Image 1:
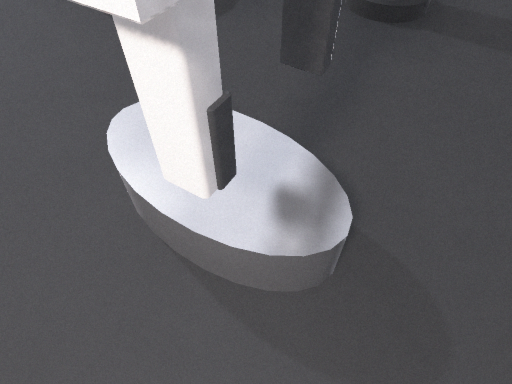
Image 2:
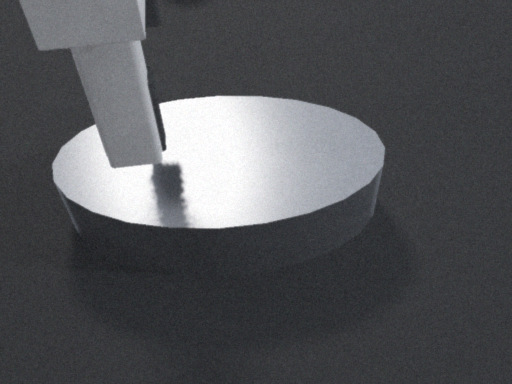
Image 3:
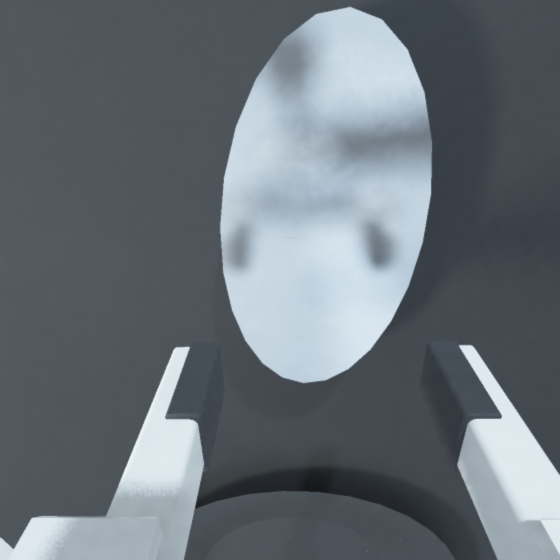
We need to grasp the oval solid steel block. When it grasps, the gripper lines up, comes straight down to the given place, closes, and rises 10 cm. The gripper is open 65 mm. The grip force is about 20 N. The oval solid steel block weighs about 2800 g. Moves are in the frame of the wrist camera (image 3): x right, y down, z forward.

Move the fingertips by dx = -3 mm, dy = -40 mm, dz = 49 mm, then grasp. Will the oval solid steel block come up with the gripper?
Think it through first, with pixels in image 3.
Open fingertips: (231, 254) and (377, 252)
Their height above the table: 22 mm
Way in: a finger hits the oval solid steel block at (409, 245).
Answer: No.

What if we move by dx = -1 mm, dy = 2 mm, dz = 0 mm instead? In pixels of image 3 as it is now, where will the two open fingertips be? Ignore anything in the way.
(220, 374) and (420, 373)

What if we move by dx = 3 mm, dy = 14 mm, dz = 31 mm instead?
(240, 385) and (402, 385)
